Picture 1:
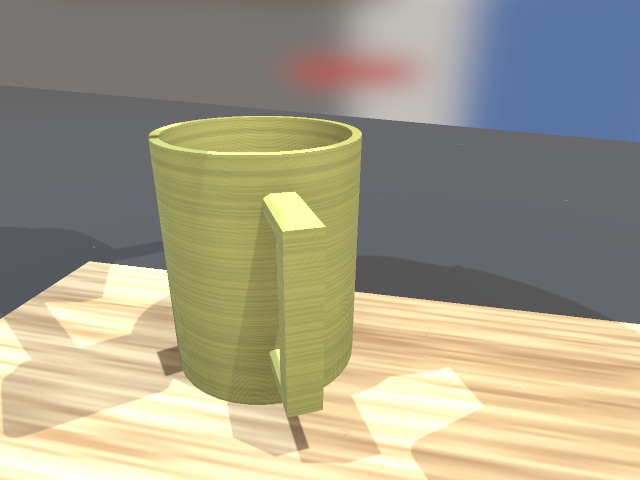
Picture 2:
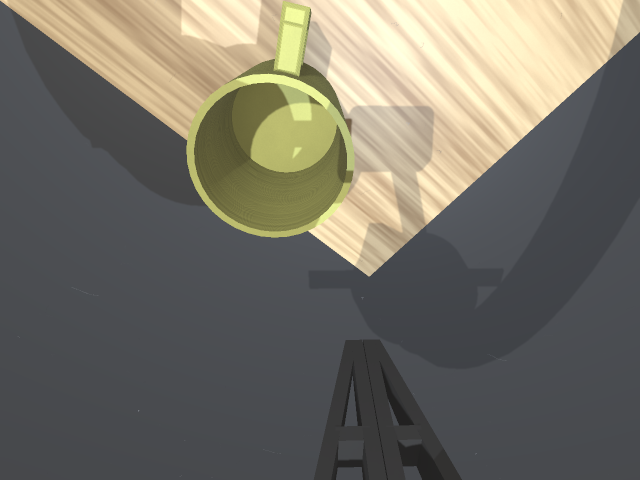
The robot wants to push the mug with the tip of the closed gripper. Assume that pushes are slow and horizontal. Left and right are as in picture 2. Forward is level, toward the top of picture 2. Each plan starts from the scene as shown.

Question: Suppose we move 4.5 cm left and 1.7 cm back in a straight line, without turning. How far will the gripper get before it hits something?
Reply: All the way

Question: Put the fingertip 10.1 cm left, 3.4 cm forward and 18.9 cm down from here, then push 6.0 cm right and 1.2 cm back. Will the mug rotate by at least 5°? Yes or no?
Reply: Yes

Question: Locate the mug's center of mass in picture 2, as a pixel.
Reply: (281, 125)

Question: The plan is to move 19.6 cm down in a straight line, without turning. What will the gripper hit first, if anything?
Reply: The mug

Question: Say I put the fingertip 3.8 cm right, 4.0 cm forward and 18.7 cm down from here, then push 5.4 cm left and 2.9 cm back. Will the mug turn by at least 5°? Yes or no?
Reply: Yes

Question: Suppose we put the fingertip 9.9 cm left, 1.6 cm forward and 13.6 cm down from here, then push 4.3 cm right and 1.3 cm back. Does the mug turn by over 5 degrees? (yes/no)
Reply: yes

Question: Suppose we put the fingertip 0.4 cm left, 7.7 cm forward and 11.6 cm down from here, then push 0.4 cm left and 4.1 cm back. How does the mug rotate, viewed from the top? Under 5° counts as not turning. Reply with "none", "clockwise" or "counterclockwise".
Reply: clockwise
